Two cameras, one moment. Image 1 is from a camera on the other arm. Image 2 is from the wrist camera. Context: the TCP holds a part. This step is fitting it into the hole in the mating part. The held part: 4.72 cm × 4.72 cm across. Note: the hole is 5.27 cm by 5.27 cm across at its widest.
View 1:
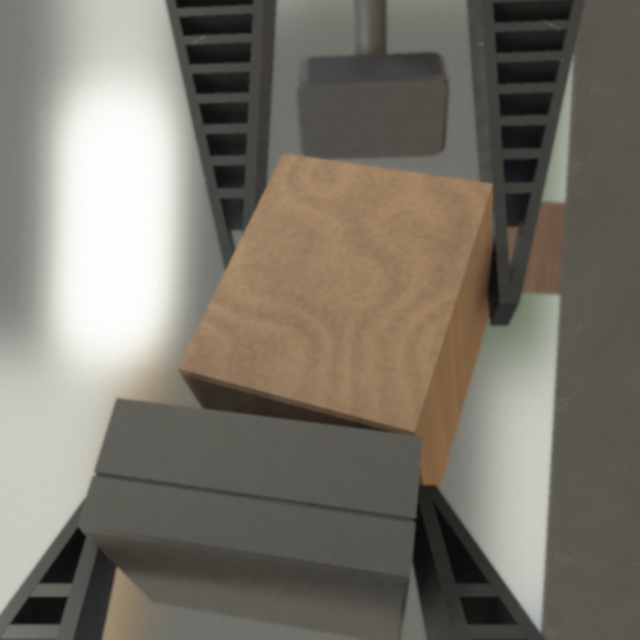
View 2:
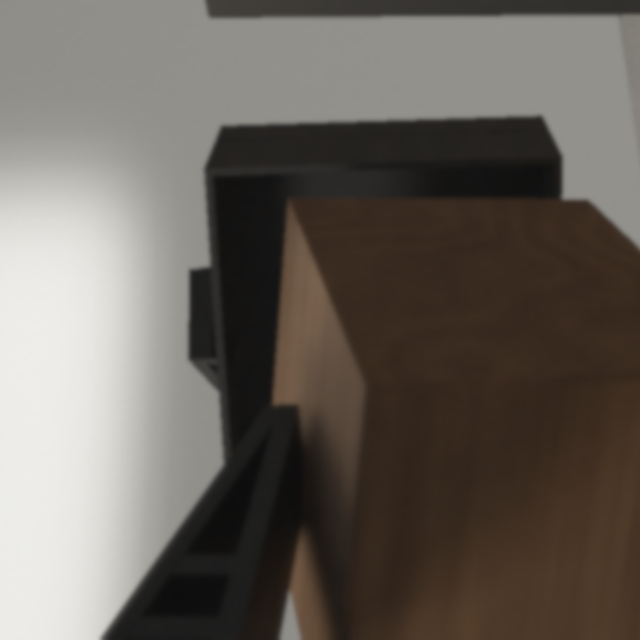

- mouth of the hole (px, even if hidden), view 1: [278, 472]
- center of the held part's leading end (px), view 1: [310, 452]
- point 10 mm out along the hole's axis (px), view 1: [287, 426]
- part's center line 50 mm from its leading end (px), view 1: [382, 260]
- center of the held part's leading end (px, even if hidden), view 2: [428, 338]
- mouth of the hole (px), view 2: [390, 325]
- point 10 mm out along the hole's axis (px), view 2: [392, 354]
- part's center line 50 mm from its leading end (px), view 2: [529, 522]
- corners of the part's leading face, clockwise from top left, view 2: [292, 201], [581, 201], [546, 458], [270, 478]
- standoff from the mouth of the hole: 5 mm
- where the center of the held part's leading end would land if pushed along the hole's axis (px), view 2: [426, 324]
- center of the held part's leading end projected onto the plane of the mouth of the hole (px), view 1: [306, 475]
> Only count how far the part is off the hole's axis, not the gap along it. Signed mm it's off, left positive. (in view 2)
-6 mm
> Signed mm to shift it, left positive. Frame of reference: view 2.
6 mm
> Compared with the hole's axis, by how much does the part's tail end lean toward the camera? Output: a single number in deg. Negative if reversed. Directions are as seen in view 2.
-1
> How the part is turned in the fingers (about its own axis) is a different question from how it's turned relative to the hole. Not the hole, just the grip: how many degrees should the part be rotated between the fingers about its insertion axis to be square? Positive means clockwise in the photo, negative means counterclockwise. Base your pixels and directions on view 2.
-7°
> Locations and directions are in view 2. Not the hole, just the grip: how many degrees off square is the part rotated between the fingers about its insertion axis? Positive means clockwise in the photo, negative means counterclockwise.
7°
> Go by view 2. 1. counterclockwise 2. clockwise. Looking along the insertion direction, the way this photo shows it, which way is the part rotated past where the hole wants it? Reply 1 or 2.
2
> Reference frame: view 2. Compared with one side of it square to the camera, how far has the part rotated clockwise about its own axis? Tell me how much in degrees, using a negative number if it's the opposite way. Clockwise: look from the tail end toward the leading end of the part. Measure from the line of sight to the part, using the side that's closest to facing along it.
31
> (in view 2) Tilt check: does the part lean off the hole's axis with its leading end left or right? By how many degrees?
left, 11 degrees
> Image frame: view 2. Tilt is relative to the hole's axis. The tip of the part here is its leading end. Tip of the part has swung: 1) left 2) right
1
